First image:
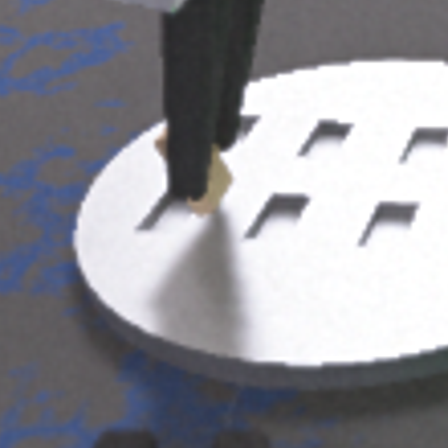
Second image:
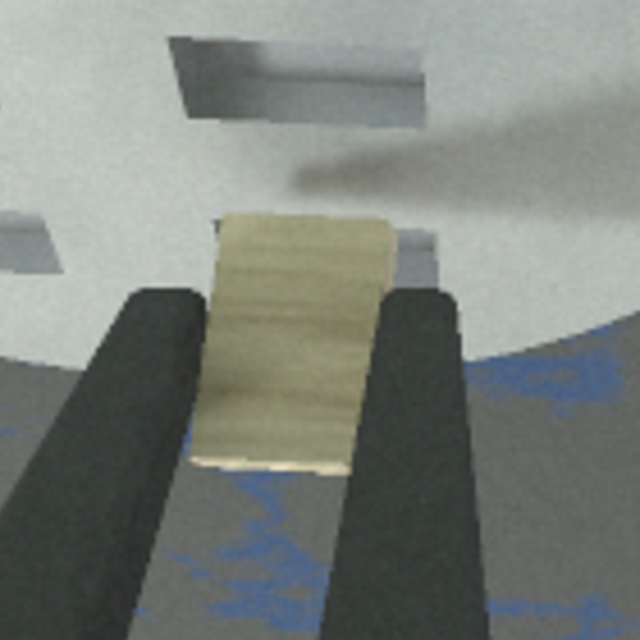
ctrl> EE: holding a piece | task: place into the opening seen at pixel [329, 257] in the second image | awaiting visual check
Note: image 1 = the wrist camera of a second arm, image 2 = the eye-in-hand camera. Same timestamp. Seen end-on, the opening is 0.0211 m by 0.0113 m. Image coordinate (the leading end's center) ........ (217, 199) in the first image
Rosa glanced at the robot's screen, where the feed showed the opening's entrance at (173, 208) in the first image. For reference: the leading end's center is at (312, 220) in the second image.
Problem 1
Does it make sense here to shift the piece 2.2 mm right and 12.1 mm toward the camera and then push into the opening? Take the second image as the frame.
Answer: No. That move goes the wrong way. Tilt the piece's tail end 3° left and 21° toward the camera, pivoting on its leading end. Twist it 3° clockwise, as seen from its tail end. Move the piece 2.2 mm right and 12.1 mm away from the camera. Then guide it straight in.
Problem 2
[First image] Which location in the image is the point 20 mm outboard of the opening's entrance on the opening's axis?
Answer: (158, 137)
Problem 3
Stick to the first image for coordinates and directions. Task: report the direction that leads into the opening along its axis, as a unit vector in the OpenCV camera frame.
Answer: [0.07, 0.85, 0.52]
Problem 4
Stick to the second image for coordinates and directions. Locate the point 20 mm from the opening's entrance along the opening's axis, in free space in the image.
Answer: (296, 450)
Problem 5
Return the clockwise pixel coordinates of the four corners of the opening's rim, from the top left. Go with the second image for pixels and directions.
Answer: (212, 220), (435, 230), (440, 292), (228, 282)
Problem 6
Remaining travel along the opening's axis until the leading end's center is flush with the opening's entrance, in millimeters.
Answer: 3.7 mm
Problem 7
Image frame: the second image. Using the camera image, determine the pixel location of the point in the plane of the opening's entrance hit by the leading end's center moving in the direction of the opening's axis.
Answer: (318, 185)
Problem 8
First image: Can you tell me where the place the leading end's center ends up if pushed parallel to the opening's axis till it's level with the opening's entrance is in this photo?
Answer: (219, 212)
